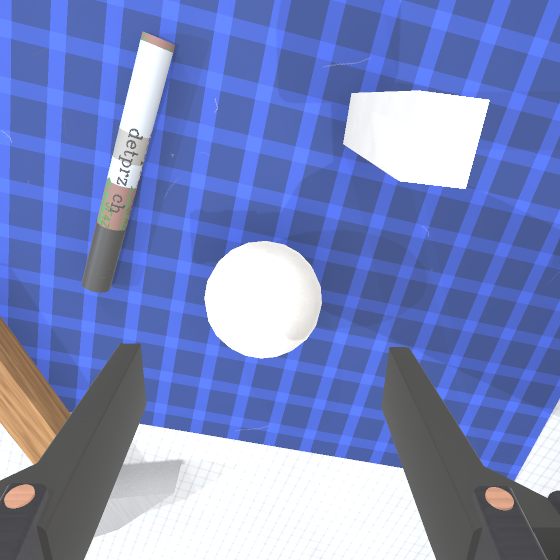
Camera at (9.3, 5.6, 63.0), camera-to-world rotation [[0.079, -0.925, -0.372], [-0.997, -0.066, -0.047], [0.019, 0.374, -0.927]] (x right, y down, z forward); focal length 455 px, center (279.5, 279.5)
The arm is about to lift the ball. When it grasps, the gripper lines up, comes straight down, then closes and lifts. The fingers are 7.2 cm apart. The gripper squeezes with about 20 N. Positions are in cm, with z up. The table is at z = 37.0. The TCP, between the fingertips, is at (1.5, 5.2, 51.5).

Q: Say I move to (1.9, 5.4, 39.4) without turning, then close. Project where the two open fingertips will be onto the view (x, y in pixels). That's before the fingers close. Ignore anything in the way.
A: (197, 241) and (330, 244)

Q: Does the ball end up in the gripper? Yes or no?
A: No

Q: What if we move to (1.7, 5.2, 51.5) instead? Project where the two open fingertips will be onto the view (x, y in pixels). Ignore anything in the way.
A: (141, 370) and (383, 373)

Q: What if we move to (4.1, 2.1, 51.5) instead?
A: (253, 302) and (508, 307)
